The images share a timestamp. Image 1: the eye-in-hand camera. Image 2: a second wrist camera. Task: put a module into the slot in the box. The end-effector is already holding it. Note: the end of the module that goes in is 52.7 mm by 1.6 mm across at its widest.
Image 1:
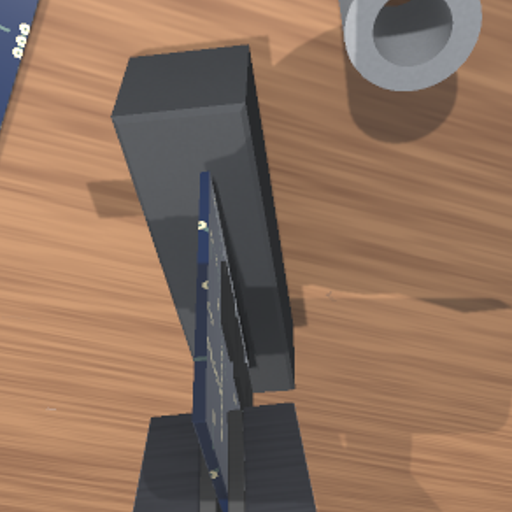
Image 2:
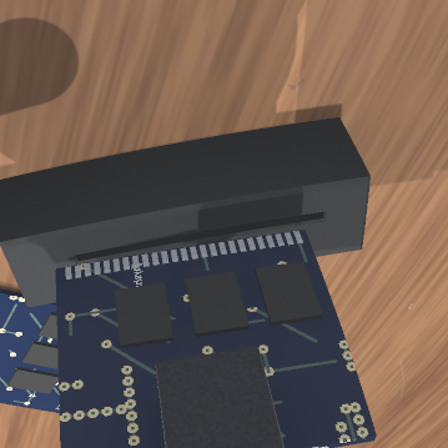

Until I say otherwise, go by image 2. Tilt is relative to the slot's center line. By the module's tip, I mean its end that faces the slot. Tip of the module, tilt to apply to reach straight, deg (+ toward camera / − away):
3°
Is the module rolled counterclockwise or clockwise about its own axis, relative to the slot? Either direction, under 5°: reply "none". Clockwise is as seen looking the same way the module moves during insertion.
none
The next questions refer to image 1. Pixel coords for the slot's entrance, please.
(233, 289)
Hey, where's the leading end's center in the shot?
(227, 281)
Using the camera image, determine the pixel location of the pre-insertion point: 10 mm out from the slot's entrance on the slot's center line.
(231, 326)
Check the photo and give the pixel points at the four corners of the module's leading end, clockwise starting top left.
(201, 174), (210, 173), (248, 362), (241, 363)
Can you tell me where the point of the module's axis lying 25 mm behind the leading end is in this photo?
(229, 384)
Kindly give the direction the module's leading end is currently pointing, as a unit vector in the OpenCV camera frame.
[-0.07, -0.71, 0.70]
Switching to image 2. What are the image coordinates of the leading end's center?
(181, 249)
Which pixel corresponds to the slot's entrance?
(201, 237)
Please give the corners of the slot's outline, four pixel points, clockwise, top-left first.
(77, 256), (323, 213), (322, 220), (79, 262)
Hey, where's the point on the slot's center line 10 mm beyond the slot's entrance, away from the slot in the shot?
(210, 272)
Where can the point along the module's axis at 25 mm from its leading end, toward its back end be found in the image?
(200, 343)
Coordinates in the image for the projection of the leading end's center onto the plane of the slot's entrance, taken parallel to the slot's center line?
(179, 241)
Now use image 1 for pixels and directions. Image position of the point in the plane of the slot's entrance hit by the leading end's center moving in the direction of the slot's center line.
(228, 273)
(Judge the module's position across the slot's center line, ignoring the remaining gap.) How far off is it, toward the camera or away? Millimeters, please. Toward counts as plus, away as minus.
+4.6 mm
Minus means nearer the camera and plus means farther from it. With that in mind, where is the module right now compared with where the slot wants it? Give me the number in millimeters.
-4.6 mm
